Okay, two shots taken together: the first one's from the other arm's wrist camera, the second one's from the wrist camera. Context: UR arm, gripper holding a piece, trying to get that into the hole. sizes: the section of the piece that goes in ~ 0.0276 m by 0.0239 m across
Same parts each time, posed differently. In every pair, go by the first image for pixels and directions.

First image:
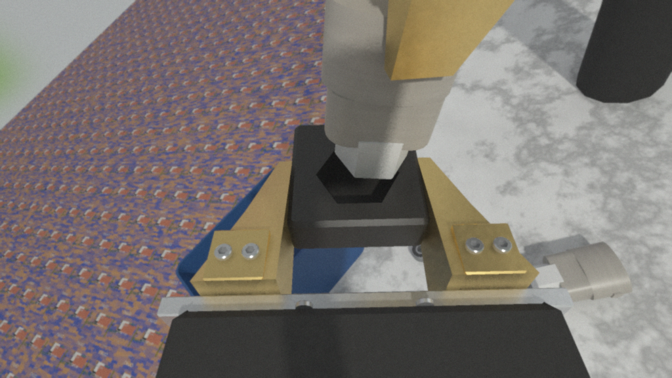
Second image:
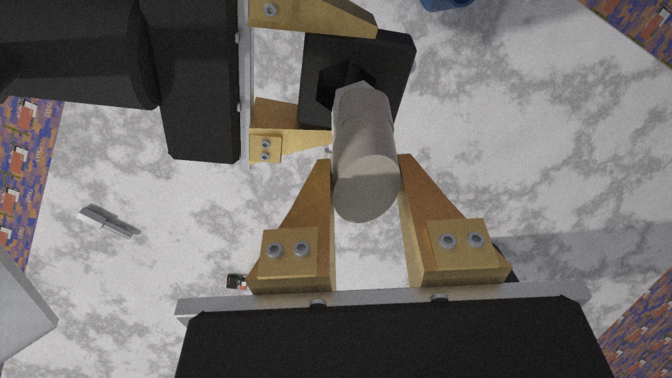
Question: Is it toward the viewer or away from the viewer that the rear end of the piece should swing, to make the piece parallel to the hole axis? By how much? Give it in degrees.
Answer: Toward, 3°

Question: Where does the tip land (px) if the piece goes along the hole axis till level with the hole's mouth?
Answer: (370, 158)

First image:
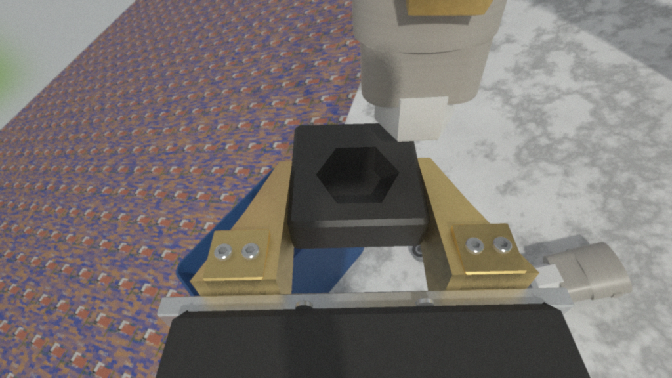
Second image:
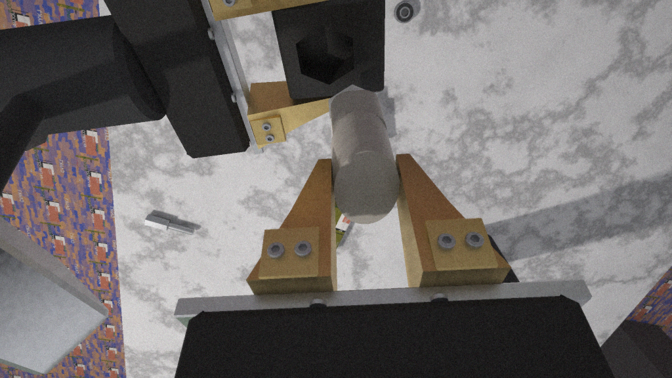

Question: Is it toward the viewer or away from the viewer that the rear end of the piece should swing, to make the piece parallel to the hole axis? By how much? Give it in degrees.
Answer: Toward, 1°

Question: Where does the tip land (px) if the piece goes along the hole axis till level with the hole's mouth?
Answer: (407, 149)

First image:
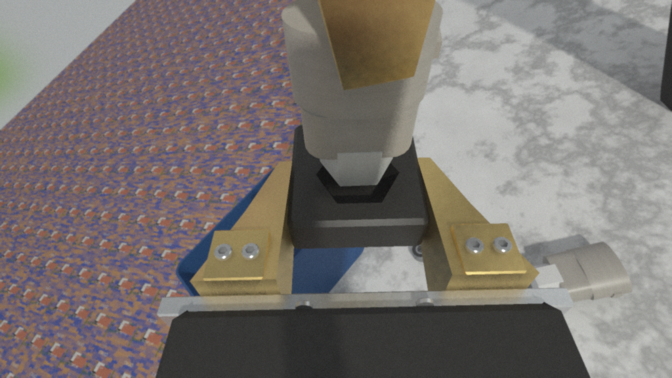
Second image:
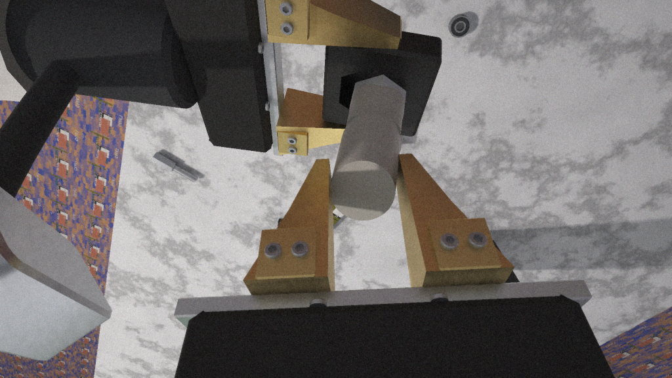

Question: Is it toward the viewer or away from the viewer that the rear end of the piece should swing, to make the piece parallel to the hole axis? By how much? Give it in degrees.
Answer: 0°

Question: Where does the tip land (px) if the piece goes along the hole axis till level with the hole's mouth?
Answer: (356, 162)
